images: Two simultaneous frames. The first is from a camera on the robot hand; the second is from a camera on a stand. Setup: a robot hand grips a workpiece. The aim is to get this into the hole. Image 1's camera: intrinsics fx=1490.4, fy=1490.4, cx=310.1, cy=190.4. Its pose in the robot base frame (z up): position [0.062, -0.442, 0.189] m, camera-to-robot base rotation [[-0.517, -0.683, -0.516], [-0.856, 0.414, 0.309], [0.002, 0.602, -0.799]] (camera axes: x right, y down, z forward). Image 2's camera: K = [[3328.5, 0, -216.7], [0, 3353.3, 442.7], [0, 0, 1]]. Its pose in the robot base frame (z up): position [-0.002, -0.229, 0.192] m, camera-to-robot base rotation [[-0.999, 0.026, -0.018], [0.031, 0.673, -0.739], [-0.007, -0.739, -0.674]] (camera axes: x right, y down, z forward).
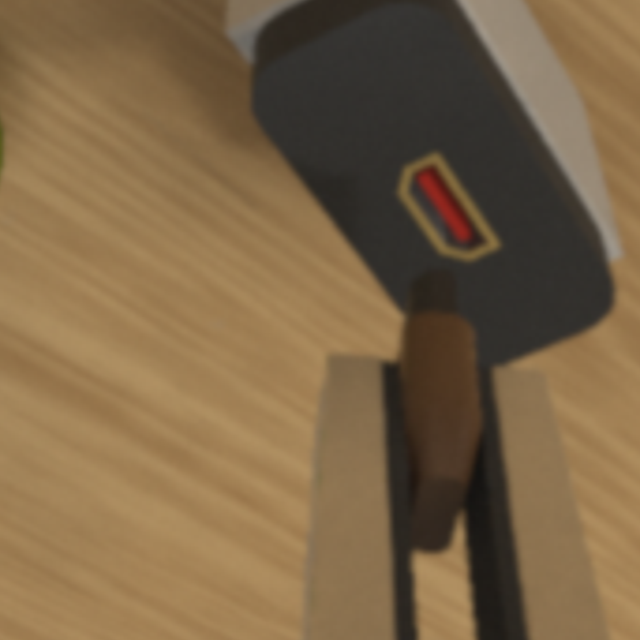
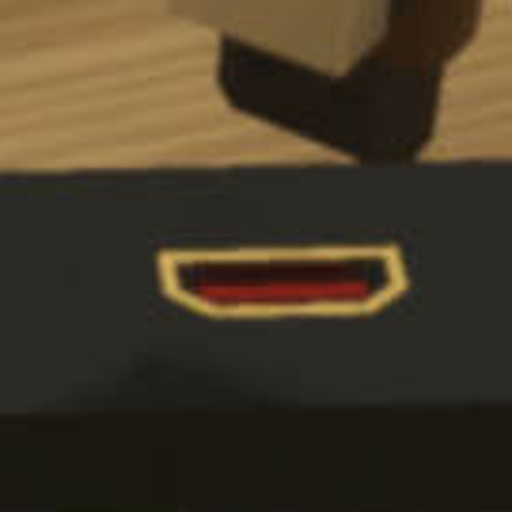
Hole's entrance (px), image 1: (444, 211)
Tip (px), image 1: (424, 315)
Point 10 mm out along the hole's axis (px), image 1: (451, 265)
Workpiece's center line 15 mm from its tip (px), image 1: (429, 413)
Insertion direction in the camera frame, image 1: [0.00, -0.60, 0.80]
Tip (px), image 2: (315, 120)
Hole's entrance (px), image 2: (284, 282)
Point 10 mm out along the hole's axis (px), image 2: (298, 162)
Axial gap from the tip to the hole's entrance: 16.3 mm
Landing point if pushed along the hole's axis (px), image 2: (291, 320)
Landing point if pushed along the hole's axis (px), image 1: (415, 224)
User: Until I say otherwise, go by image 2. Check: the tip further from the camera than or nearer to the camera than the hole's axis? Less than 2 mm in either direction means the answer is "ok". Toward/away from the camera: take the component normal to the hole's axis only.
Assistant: Nearer
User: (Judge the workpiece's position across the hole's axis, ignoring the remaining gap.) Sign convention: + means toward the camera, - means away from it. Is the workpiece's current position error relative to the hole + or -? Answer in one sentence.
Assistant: The error is +.
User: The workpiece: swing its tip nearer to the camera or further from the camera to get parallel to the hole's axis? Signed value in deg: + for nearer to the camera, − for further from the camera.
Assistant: 2
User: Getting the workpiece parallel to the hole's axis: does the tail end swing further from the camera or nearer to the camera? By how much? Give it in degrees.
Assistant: 2° further
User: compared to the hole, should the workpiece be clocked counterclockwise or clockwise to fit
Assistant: counterclockwise
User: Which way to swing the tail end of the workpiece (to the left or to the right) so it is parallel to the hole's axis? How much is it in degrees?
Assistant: 0°
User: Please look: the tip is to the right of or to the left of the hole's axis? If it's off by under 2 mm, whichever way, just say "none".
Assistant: none
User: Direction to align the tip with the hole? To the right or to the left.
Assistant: Left
